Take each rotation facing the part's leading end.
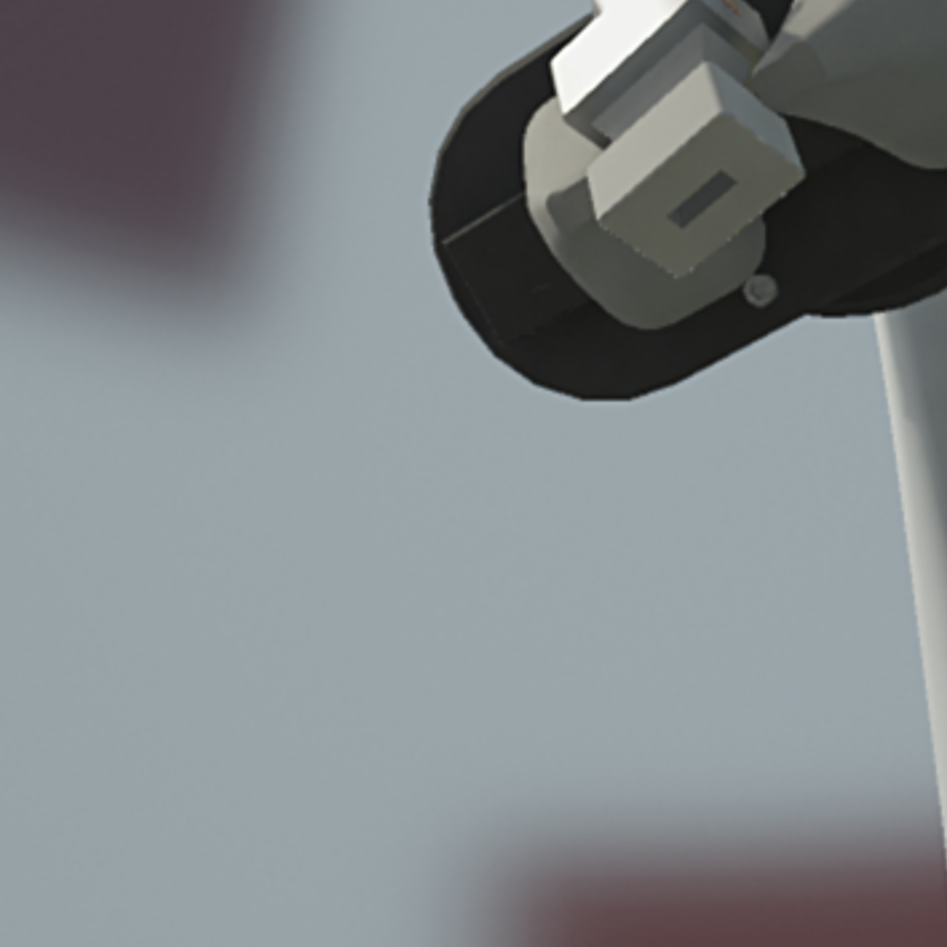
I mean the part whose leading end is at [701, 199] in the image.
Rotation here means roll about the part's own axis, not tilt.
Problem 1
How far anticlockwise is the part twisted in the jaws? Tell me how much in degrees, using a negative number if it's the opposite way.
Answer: 9
